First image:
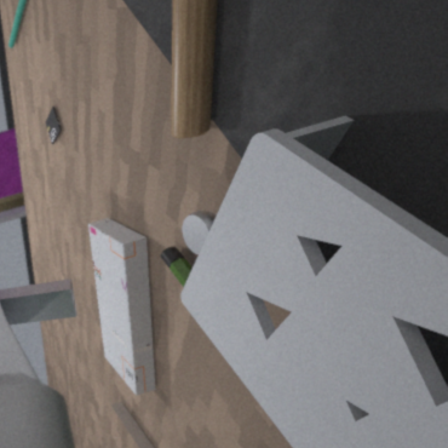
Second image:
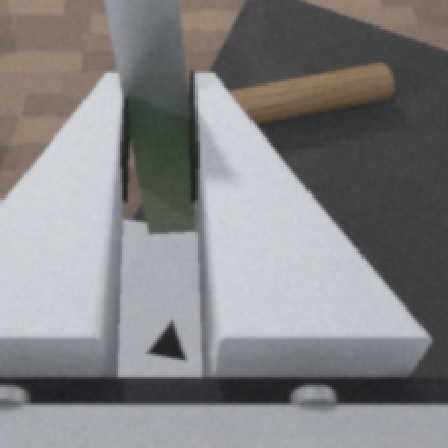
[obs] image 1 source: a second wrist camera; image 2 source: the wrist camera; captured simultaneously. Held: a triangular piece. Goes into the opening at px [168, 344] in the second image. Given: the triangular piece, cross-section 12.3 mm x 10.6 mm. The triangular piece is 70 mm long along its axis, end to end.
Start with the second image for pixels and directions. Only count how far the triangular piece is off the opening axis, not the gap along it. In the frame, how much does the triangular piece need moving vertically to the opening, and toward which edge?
11.4 mm, toward the bottom edge

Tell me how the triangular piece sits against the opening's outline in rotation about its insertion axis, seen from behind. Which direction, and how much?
Counterclockwise, 10 degrees

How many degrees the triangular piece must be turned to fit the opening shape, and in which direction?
10° clockwise

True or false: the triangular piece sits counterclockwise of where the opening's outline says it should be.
True.

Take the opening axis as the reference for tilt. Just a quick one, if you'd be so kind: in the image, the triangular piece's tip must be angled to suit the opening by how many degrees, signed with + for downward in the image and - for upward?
-19°

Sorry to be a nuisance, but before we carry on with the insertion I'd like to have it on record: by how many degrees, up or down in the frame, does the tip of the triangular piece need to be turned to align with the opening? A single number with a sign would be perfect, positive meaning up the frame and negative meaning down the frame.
+19°

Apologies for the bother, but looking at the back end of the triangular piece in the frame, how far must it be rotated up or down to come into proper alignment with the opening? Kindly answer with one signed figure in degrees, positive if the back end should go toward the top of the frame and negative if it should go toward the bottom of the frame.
-19°

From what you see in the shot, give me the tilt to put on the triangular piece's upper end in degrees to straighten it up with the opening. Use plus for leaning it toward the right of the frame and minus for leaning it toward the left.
7°

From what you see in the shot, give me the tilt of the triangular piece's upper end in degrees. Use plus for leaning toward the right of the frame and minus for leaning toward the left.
-7°
